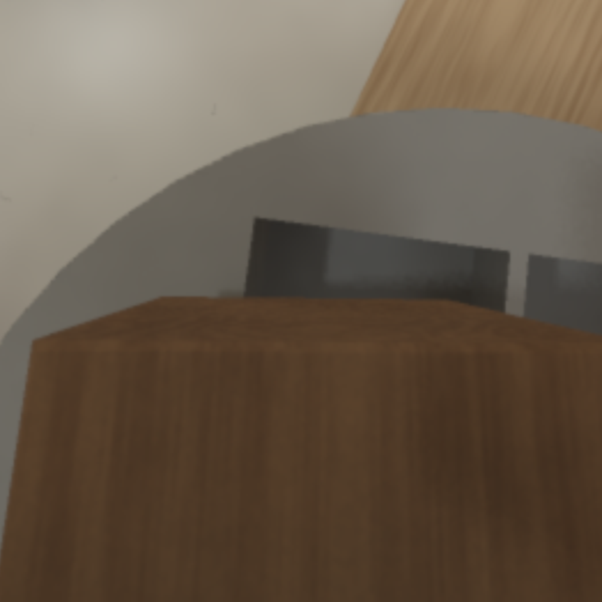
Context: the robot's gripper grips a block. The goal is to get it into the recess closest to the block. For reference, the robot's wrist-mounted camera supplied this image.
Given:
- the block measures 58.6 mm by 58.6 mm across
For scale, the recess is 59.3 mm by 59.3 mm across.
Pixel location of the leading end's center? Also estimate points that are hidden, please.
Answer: (302, 461)
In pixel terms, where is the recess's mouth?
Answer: (366, 368)
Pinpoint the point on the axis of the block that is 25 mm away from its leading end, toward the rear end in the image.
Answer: (309, 509)
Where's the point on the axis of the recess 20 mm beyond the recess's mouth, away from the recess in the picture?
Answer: (368, 407)
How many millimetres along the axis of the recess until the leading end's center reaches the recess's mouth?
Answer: 19.9 mm
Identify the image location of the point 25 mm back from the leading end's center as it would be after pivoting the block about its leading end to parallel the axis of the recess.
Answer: (289, 546)
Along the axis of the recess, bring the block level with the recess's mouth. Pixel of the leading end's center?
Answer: (308, 414)
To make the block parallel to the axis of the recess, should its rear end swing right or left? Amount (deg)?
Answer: 6° left
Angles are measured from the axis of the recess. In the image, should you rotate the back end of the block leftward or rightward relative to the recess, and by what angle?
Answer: Leftward, 6°
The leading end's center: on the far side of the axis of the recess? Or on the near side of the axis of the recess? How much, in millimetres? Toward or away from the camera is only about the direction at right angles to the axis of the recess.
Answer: 10.6 mm to the far side
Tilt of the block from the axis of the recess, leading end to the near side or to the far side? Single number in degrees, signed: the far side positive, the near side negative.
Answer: 12
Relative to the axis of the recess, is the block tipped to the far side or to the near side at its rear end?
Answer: near side
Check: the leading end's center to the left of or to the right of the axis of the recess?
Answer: left
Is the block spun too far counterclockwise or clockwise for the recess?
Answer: Counterclockwise
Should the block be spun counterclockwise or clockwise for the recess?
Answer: Clockwise
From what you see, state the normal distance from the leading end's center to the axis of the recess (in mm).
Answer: 16.2
